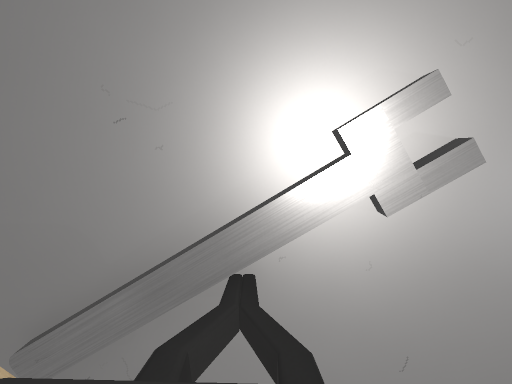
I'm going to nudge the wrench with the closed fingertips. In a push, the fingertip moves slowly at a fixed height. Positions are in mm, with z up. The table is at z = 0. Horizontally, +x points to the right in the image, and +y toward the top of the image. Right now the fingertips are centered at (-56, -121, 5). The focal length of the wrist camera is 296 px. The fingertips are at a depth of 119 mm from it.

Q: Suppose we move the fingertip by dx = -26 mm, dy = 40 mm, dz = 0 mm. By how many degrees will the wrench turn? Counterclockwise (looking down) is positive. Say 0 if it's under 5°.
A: -27

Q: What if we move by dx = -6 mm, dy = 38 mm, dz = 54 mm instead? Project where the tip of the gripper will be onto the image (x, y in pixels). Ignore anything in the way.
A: (190, 236)

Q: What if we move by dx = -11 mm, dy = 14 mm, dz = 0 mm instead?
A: (214, 254)

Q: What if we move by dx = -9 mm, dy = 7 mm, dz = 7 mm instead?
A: (218, 279)
